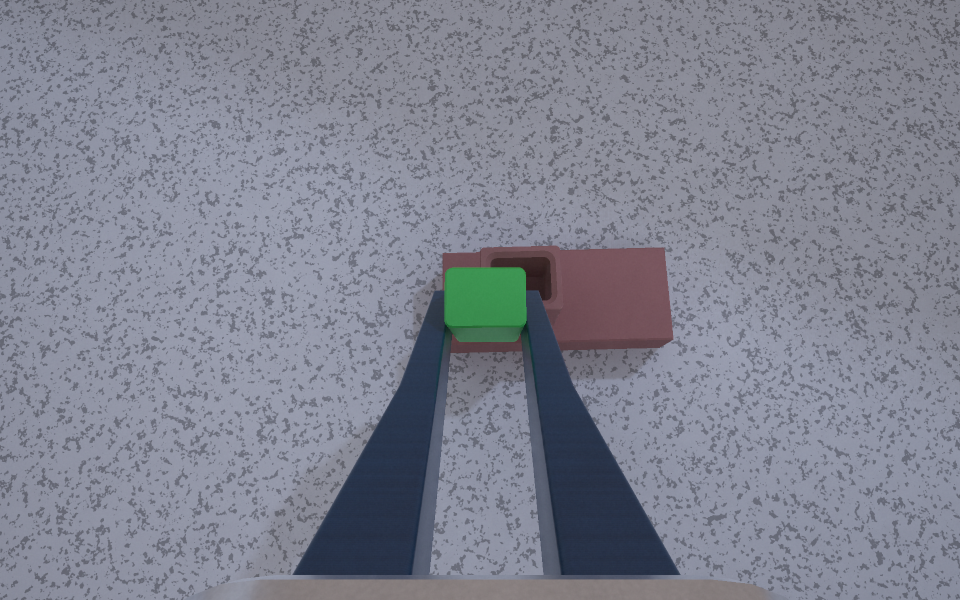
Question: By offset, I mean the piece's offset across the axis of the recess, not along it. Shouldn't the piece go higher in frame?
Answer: Yes
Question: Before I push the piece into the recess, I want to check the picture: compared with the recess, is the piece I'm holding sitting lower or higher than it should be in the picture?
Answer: lower
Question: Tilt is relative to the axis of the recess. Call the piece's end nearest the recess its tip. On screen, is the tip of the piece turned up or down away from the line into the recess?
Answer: up
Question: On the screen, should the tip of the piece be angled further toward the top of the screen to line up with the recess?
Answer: No
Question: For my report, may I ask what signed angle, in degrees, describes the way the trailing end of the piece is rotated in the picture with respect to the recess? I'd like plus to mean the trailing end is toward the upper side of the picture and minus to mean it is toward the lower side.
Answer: -5°
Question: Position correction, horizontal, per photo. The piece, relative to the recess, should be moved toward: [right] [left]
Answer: Right
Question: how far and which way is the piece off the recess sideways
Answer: 13.3 mm left
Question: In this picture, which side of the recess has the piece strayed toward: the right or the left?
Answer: It has strayed toward the left.
